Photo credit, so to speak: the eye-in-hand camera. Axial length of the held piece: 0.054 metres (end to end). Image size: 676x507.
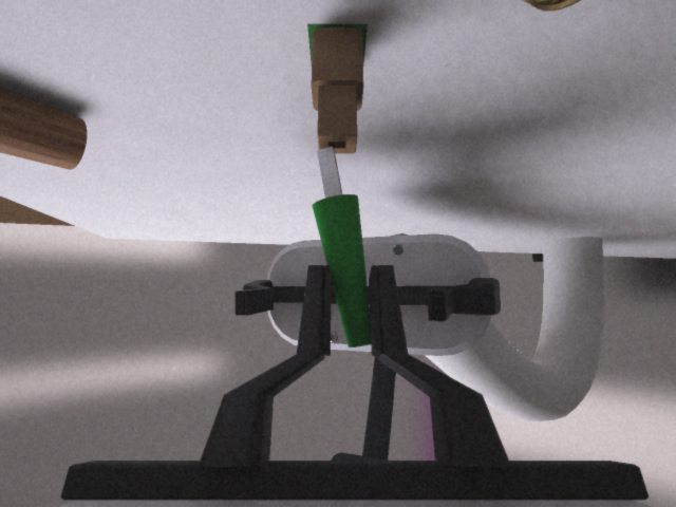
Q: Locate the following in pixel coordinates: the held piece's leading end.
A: [325, 150]

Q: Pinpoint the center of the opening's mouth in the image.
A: [337, 145]

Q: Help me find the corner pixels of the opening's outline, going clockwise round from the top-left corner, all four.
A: [328, 141], [346, 141], [346, 148], [328, 148]

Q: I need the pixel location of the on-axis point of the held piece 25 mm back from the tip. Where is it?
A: [341, 236]

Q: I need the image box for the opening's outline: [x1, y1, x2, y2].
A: [328, 141, 346, 148]

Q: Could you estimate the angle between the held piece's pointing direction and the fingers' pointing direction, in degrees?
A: 19

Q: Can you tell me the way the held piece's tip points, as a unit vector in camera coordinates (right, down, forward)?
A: [-0.17, -0.97, 0.15]

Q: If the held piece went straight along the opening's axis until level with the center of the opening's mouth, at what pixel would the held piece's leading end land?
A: [325, 145]

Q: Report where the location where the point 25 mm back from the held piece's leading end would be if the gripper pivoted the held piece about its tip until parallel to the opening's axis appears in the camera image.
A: [324, 234]

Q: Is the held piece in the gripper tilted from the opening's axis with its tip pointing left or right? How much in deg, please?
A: 10° left

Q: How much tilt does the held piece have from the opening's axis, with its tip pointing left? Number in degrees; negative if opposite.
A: 10

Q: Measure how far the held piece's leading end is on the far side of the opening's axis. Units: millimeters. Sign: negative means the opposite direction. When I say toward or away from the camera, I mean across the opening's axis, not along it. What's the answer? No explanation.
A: 0

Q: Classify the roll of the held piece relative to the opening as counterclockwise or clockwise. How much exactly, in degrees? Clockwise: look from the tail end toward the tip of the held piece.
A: Unclear from this view: probably between 8° clockwise and 19° counterclockwise. I'd look again from closer, or from another side.

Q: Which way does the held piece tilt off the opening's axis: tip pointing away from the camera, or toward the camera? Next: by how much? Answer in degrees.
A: 7° toward

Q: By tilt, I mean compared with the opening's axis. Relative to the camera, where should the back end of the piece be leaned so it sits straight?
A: Toward the camera

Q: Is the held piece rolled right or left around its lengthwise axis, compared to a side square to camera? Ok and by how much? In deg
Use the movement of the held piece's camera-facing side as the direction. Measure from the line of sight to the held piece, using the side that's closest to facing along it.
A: Unclear from this view: somewhere between 14° left and 14° right. A closer look or another angle would help.

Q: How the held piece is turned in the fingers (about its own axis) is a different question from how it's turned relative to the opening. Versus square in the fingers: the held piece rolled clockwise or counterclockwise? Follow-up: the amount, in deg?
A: Unclear from this view: probably between 2° clockwise and 26° counterclockwise. I'd look again from closer, or from another side.
